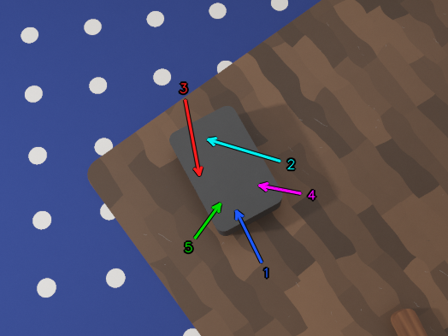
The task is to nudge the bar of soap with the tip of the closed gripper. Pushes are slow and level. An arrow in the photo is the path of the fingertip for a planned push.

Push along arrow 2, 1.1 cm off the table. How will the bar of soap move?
It slides, and turns counterclockwise by about 30° (seen from above).
